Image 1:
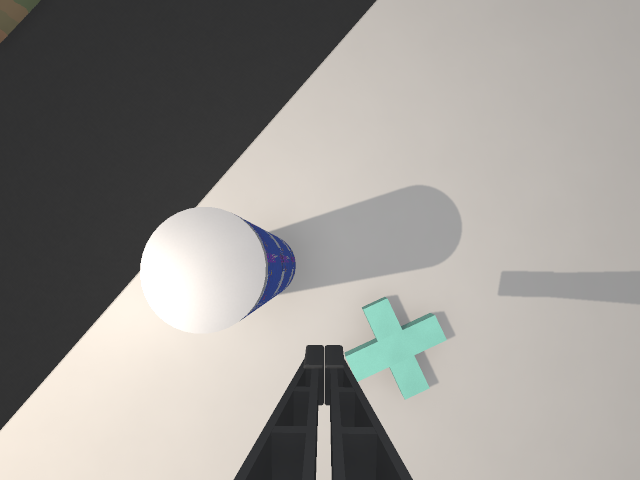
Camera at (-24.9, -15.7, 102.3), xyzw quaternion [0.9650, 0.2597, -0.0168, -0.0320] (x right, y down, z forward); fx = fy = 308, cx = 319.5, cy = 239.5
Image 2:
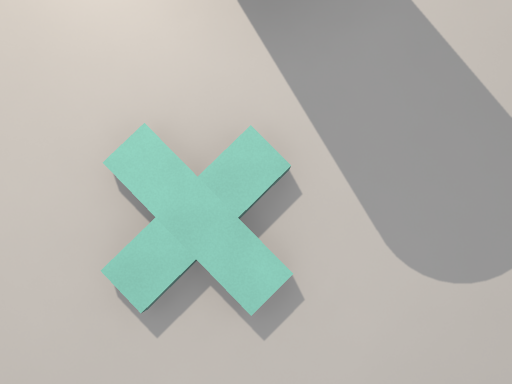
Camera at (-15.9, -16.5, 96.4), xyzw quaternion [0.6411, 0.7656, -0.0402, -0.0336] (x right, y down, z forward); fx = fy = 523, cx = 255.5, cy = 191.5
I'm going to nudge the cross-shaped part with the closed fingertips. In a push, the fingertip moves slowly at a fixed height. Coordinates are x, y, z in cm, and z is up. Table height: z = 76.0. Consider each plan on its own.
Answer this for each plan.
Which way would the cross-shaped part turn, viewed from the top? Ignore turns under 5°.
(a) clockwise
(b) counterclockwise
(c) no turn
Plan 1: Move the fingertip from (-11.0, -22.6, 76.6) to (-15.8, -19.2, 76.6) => c
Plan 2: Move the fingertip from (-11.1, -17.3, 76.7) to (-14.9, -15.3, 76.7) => b
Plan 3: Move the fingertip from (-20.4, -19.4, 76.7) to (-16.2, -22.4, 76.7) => b
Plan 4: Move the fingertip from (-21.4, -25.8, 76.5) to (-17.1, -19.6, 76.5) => c
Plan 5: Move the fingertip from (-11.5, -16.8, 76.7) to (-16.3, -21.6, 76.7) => a
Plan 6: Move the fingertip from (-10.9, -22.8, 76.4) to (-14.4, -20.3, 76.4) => c
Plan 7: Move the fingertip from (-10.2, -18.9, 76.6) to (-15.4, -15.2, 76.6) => b
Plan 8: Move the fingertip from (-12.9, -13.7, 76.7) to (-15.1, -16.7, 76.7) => c
